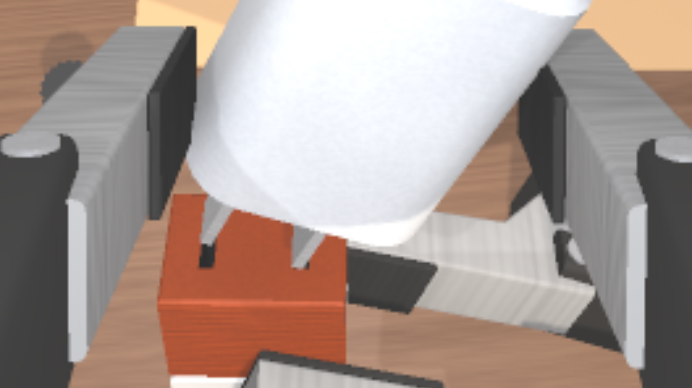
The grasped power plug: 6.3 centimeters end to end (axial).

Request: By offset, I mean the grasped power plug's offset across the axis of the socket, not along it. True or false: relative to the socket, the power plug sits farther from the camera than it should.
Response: False
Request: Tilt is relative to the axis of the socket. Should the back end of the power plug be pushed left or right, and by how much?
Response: Left, 23°
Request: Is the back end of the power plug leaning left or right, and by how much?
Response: Right, 23°
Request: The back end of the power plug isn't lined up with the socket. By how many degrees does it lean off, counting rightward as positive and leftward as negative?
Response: +23°
